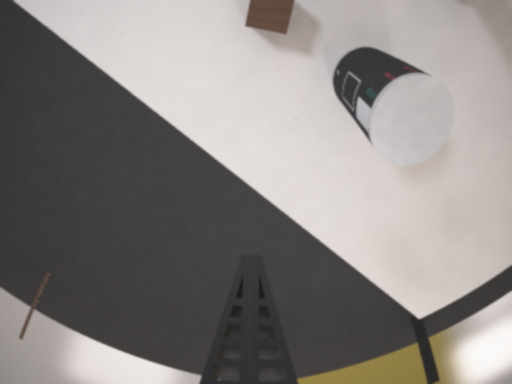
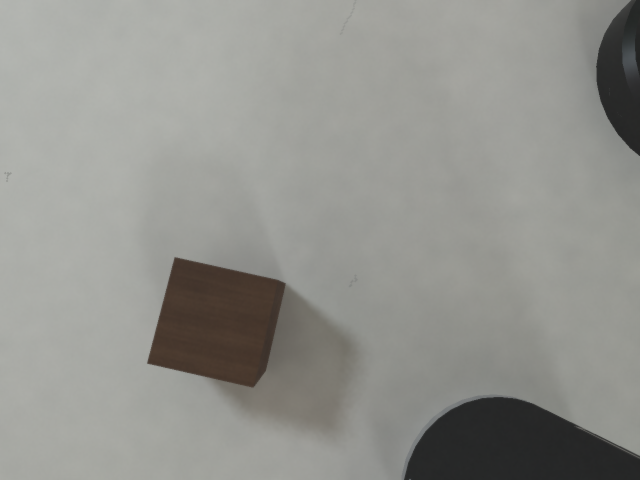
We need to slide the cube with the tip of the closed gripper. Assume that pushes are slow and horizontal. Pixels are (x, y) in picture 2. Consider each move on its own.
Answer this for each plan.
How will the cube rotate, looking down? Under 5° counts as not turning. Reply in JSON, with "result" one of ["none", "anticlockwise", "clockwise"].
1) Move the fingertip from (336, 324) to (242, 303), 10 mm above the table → {"result": "anticlockwise"}
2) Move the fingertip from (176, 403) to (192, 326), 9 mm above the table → {"result": "clockwise"}
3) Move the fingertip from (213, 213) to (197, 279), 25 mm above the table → {"result": "anticlockwise"}
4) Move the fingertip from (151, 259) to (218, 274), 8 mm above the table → {"result": "clockwise"}
